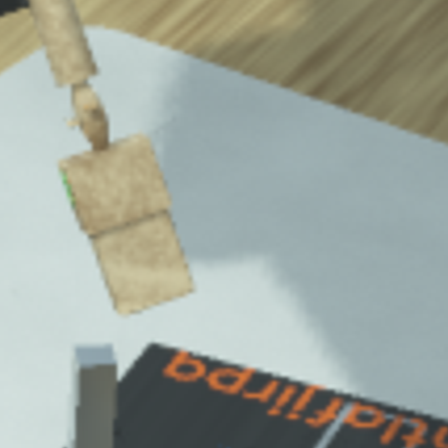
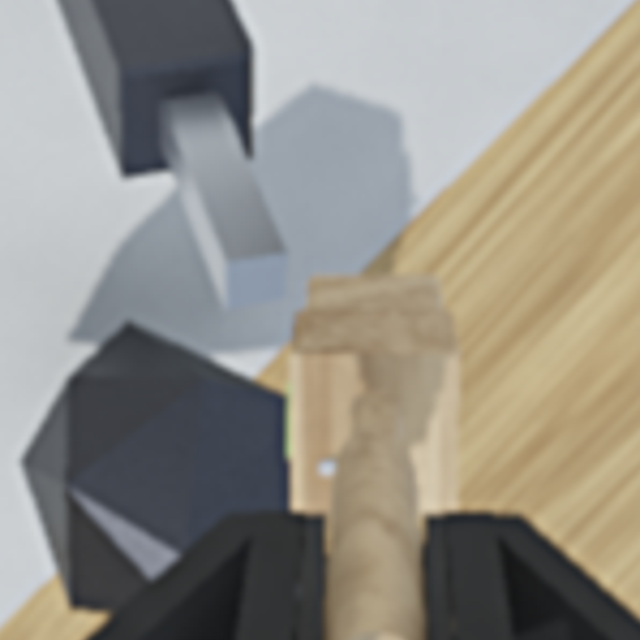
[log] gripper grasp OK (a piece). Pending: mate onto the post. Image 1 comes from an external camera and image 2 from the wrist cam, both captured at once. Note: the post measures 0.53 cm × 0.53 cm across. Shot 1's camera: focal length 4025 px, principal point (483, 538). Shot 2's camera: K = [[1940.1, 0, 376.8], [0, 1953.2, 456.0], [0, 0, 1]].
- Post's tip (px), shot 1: (95, 354)
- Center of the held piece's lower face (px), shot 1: (155, 301)
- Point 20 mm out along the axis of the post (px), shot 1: (103, 226)
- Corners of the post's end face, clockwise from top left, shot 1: (72, 345), (111, 344), (117, 364), (78, 365)
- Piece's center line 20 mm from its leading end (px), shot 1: (106, 160)
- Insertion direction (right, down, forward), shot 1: [-0.11, 0.83, 0.55]
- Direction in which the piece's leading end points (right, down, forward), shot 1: [0.31, 0.93, 0.20]
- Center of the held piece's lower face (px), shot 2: (374, 336)
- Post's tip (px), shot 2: (256, 281)
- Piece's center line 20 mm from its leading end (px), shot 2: (374, 428)
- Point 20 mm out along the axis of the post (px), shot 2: (327, 455)
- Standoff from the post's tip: 8.3 mm
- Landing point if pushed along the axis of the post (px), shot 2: (343, 268)
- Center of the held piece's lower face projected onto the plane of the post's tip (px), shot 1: (151, 354)

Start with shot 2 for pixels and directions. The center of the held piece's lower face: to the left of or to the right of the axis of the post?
Right

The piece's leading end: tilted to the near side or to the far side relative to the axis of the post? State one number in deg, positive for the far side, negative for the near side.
31

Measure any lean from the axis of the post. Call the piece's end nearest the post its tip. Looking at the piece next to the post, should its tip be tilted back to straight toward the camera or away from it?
Its tip should be tilted back toward the camera.

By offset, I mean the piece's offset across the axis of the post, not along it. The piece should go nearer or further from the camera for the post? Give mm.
Nearer, 2.8 mm.

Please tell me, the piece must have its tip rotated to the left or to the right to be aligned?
To the left.

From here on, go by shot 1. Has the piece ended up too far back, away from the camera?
Yes

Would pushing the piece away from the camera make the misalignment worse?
Yes
